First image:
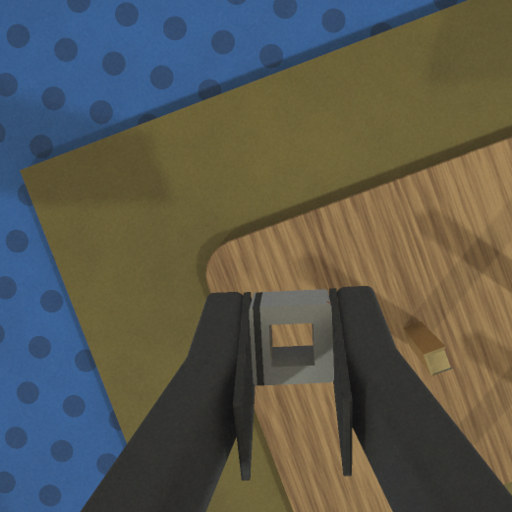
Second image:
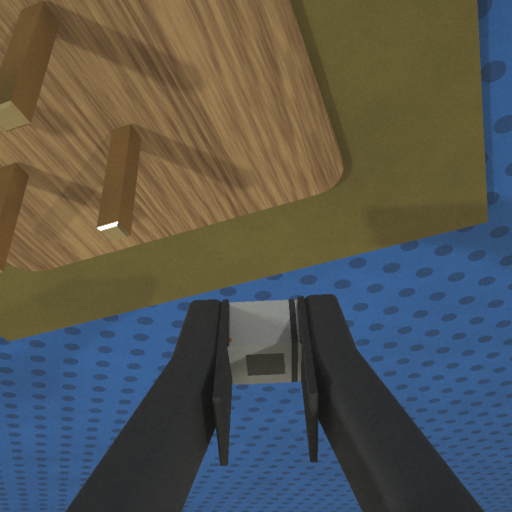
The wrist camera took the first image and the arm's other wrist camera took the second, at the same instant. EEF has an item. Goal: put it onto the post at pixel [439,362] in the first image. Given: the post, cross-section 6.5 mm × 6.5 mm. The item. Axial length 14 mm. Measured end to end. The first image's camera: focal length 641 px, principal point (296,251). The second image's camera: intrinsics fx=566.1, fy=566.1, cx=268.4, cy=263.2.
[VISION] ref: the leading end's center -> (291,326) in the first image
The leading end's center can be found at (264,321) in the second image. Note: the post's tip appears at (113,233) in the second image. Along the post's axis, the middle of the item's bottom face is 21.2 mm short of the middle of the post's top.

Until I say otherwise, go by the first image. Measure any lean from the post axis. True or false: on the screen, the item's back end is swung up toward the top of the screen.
False

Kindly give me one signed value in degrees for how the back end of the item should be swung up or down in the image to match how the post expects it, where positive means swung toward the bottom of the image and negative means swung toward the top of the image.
-6°

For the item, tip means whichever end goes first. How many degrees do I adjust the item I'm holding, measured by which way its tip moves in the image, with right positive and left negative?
2°

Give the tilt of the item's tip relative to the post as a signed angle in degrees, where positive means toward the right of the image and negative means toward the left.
-2°

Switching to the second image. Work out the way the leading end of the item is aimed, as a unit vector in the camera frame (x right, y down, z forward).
[-0.03, -0.73, 0.68]

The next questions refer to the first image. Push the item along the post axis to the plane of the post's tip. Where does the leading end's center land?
(294,312)

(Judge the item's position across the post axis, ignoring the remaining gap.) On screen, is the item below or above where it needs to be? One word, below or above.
above

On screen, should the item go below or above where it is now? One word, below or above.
below

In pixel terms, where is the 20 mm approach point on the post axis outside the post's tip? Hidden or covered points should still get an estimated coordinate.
(455,381)

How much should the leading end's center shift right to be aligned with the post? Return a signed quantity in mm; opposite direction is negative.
+39.8

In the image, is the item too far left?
Yes

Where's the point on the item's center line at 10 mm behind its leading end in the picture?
(292,339)

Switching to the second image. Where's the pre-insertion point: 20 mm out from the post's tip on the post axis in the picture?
(105,295)

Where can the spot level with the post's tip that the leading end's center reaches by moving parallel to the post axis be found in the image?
(260,258)

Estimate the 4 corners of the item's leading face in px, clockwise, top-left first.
(228,301), (297,298), (297,339), (233,341)

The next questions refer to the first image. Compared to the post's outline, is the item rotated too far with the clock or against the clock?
with
